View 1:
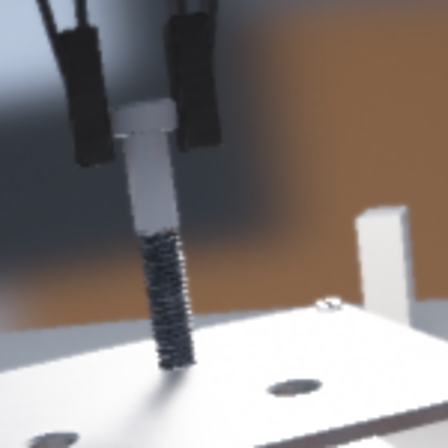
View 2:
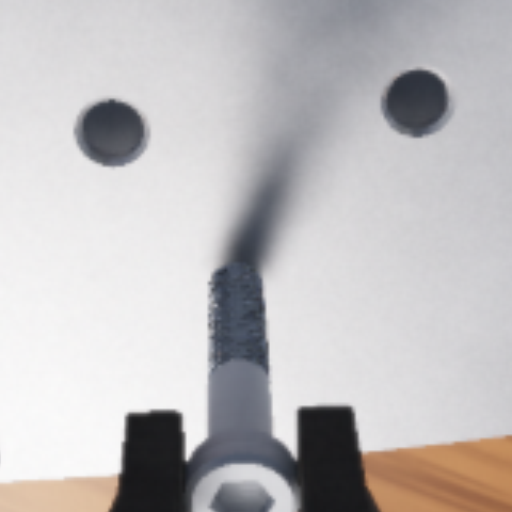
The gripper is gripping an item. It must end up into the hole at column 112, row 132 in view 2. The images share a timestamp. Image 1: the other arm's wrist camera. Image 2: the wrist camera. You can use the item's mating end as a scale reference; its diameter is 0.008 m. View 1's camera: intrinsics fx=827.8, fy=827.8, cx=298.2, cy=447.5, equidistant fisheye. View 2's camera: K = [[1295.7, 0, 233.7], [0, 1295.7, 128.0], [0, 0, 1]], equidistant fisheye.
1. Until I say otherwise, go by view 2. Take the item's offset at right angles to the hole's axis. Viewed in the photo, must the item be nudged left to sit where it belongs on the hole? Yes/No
Yes

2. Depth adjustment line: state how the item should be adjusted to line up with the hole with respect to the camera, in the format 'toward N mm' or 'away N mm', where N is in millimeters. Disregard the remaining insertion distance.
toward 21.3 mm

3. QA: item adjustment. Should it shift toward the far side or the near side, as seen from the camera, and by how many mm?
Near side, 21.3 mm
